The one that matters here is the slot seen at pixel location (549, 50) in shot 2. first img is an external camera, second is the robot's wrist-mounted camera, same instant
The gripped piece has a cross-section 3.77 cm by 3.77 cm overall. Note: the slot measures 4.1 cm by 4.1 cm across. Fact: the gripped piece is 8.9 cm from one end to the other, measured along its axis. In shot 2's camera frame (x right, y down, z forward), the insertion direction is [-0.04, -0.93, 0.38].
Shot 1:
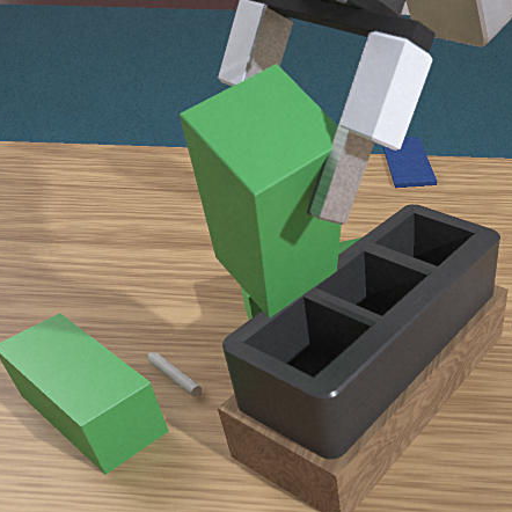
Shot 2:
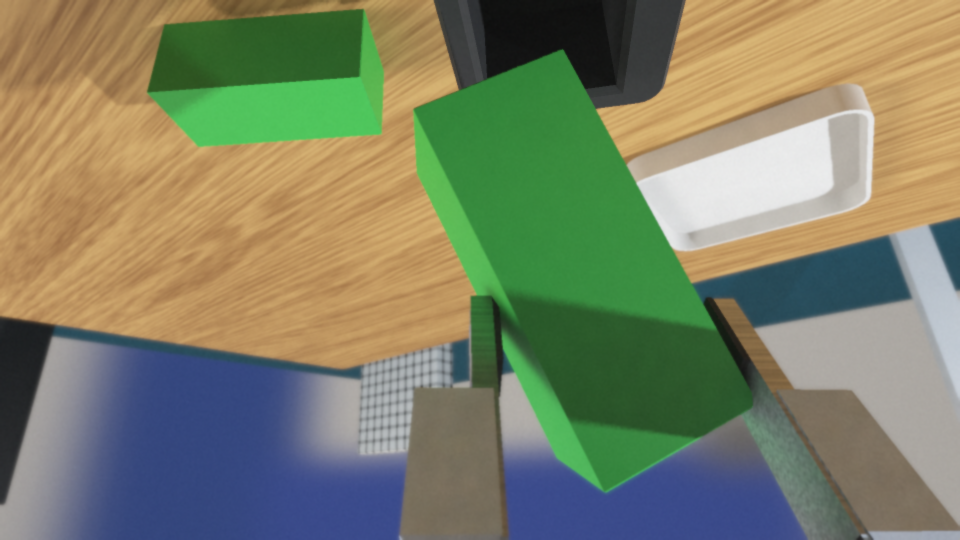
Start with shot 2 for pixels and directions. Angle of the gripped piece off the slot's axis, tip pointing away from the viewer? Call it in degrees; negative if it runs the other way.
-17
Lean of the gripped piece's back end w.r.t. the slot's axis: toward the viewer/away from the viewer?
away
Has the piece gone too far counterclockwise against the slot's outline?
No
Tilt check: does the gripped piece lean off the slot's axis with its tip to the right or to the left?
left
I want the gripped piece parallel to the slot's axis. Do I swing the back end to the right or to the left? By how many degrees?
left, 22 degrees
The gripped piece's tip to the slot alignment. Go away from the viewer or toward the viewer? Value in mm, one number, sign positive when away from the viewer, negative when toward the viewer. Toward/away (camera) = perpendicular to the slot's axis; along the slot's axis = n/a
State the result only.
5.6
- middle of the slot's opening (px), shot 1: (307, 330)
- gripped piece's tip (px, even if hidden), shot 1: (277, 264)
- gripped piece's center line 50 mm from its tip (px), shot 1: (271, 198)
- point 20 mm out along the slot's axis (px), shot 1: (303, 295)
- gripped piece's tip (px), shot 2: (480, 116)
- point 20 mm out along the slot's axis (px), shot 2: (556, 107)
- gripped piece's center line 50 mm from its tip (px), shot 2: (569, 288)
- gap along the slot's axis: 24.8 mm
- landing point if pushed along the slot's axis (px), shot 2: (477, 44)
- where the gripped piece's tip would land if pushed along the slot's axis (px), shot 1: (284, 308)
